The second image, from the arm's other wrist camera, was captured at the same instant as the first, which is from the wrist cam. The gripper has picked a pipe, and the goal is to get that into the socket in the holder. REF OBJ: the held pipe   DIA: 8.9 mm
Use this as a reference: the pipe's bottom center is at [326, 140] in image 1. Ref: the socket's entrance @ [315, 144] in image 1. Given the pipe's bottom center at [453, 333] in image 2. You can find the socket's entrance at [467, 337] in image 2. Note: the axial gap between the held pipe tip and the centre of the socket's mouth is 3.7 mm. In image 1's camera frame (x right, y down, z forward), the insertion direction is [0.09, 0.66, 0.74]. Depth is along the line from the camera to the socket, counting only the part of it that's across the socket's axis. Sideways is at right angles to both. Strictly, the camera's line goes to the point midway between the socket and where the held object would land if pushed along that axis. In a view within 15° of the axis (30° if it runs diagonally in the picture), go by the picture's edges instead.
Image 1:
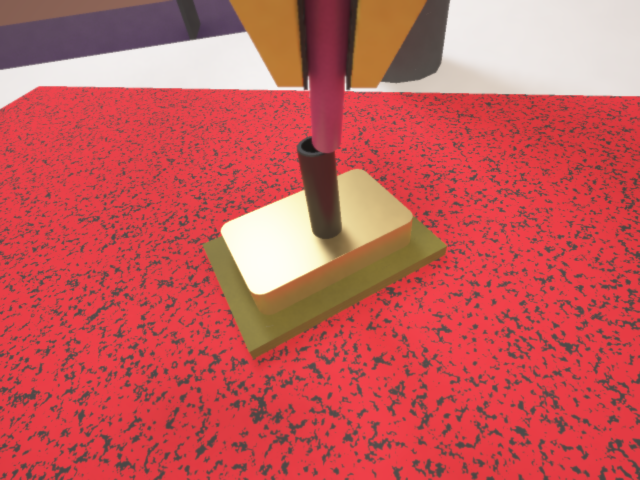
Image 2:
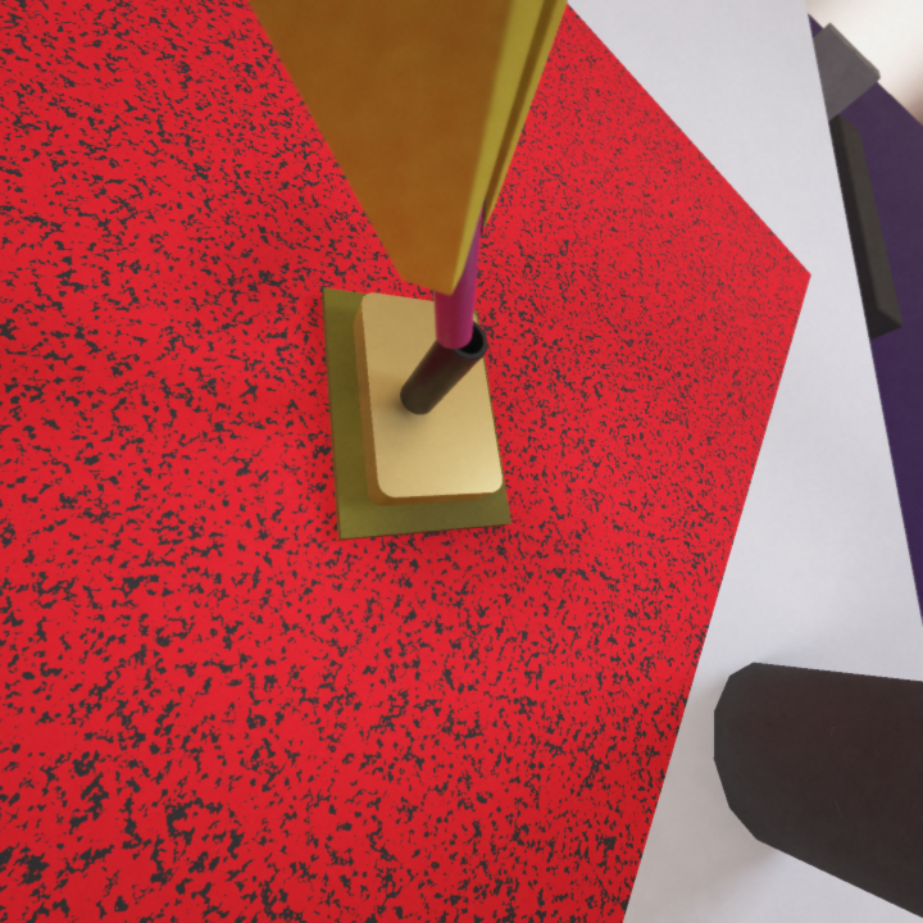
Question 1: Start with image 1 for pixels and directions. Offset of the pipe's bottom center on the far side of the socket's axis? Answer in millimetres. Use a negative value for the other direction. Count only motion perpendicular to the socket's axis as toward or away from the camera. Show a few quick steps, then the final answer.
Image 1: bottom at [326, 140], socket at [315, 144]
Image 2: bottom at [453, 333], socket at [467, 337]
Let g be the gap along the axis, d the offset away from image 1's camera, and s the offset to the right in image 1
s ≈ 3.8 mm
In image 1 it looks 0.7 mm out along the axis: 0.85 g + 0.52 d - 0.01 s = 0.7
In image 2 it looks -3.2 mm across the axis (right is positive): 0.95 d + 0.3 s = -3.2
Solving: g = 3.7 mm, d = -4.6 mm
Answer: -4.6
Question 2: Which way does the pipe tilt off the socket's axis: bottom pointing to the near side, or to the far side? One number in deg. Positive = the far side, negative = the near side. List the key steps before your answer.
If it were straight, the pipe would be seen about 59° from end-on
It's seen about 37° from end-on
Its top leans 59 - 37 = 22° to the near side, so its bottom points to the far side
Answer: 22
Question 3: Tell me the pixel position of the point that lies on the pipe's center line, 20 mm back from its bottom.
[327, 91]
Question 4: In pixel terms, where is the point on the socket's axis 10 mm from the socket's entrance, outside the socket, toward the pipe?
[310, 115]
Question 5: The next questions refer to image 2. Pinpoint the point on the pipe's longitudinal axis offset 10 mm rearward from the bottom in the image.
[454, 305]
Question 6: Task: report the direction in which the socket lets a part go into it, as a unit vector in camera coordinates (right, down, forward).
[-0.40, 0.27, 0.87]
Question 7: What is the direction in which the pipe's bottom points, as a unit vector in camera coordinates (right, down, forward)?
[-0.02, 0.34, 0.94]
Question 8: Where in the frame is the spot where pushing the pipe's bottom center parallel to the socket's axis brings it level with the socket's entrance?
[447, 341]
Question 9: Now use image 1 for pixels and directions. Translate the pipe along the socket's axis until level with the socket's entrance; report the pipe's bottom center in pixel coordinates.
[327, 151]
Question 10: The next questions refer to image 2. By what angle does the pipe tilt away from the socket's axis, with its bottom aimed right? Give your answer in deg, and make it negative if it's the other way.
21
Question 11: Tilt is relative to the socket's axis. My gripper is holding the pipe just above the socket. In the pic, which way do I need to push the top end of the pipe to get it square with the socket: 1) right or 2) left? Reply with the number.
1
